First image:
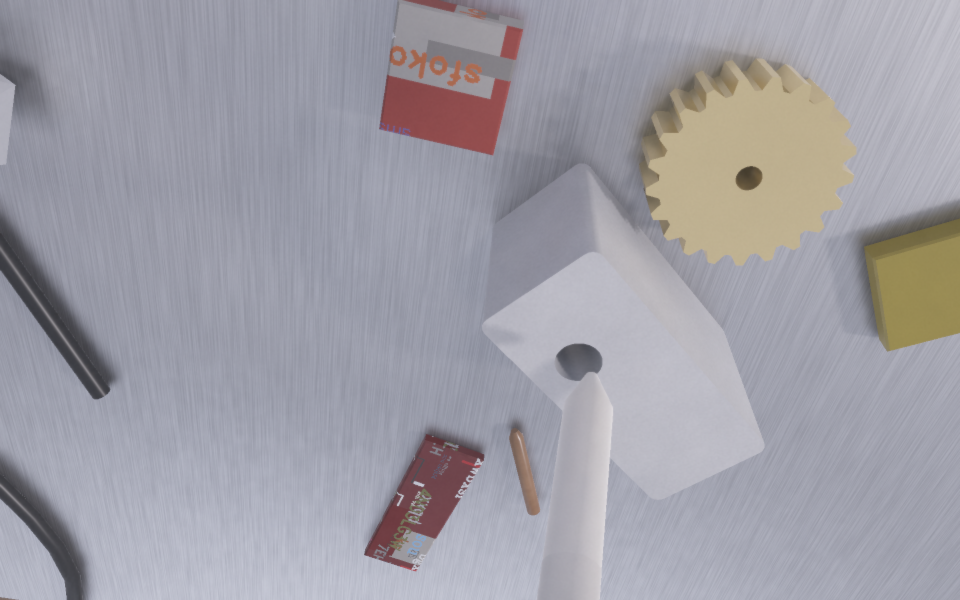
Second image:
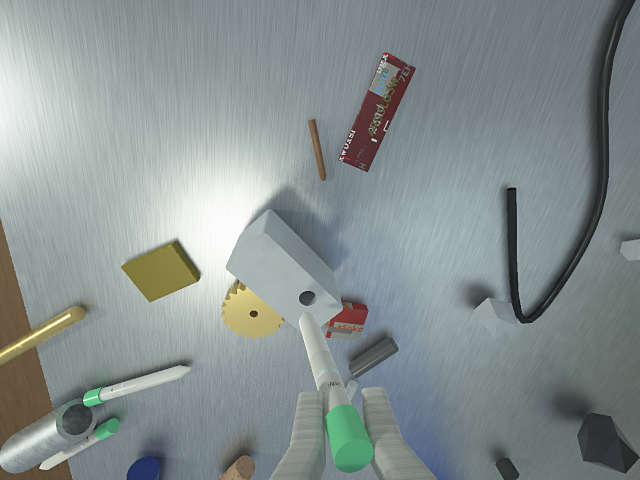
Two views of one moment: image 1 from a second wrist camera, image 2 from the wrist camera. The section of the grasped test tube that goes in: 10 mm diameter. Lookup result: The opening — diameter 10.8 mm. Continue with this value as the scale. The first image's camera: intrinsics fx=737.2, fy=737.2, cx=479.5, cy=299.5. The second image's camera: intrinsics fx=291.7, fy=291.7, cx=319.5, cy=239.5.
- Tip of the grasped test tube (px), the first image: [591, 375]
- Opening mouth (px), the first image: [578, 362]
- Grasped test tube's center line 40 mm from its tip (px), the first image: [573, 545]
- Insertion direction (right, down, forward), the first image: [0.07, -0.55, 0.83]
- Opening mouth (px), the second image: [307, 298]
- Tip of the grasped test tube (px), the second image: [305, 313]
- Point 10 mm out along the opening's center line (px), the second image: [308, 308]
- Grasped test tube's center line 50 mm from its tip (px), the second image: [324, 368]
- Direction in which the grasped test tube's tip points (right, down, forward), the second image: [-0.21, -0.23, 0.95]
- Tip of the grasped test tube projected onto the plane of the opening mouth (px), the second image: [304, 303]
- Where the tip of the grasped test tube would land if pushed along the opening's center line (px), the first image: [589, 349]
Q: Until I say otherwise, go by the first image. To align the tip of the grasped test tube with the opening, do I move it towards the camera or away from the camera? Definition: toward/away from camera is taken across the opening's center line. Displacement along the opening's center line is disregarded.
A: Away
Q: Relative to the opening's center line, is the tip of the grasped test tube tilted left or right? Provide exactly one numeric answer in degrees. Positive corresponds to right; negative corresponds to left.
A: 8
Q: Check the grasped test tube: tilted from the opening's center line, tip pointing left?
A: No
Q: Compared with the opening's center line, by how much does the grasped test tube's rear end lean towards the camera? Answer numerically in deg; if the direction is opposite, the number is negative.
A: -8
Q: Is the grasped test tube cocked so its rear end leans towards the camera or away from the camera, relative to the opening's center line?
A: Away
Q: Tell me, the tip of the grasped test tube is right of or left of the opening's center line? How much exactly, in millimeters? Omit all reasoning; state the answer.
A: Right, 2.6 mm
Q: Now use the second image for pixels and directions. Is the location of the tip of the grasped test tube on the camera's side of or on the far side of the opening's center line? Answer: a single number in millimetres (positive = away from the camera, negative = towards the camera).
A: 3.8
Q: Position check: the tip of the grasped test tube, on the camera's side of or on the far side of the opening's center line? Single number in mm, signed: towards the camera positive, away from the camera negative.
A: -3.8
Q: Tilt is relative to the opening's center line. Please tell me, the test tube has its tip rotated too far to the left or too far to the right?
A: Too far to the left.
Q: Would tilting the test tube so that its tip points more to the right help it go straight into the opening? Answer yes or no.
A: yes
